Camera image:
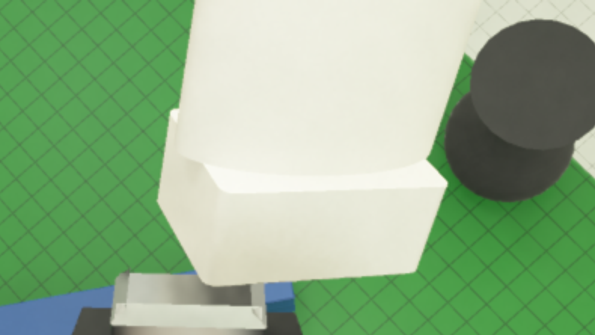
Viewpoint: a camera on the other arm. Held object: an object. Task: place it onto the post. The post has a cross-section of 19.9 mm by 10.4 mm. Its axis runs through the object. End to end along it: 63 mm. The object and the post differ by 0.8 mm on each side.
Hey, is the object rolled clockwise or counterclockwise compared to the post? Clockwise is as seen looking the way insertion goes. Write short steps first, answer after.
Across its leading end, its midline runs from (177, 241) to (383, 230)
Matched to the post, that would run from (172, 220) to (395, 251)
So it's rolled about 19° counterclockwise
So: Counterclockwise

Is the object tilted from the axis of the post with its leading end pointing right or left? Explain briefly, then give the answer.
Leading end at (285, 235)
20 mm back along its center line: (320, 93)
If it were straight, that would be at (299, 94)
The difference has a component of 21.3 px right
At about 8.41 px/mm, that's 21.3 / 8.41 = 2.5 mm
Its rear end leans asin(2.5 / 20) = 7° that way, so its leading end points left
So: Left

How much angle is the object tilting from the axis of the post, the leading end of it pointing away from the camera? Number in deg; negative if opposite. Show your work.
Leading end at (285, 235)
20 mm back along its center line: (320, 93)
If it were straight, that would be at (299, 94)
The difference has a component of 3.7 px away from the camera
At about 3.81 px/mm, that's 3.7 / 3.81 = 1.0 mm
Its rear end leans asin(1.0 / 20) = 3° that way, so its leading end points towards the camera
So: -3

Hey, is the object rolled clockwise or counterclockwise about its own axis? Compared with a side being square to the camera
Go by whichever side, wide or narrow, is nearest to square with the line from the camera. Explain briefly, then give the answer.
Across its leading end, its midline runs from (177, 241) to (383, 230)
Square to the camera, that would run from (174, 209) to (396, 262)
So it's rolled about 30° counterclockwise
So: Counterclockwise

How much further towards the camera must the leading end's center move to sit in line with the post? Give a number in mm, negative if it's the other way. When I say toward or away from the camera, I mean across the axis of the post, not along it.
8.2

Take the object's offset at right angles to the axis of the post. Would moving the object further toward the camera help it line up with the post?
Yes

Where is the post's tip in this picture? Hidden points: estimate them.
(189, 289)

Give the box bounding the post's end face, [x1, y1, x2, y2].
[115, 267, 262, 312]

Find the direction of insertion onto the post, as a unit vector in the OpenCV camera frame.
[-0.03, 0.74, 0.68]

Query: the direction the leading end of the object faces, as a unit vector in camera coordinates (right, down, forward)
[-0.16, 0.75, 0.64]

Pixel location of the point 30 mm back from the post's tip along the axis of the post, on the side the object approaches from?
(195, 67)

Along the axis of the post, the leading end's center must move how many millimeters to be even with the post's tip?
3.7 mm

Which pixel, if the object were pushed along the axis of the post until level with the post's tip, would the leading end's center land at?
(282, 258)

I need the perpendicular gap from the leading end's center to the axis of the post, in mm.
14.5
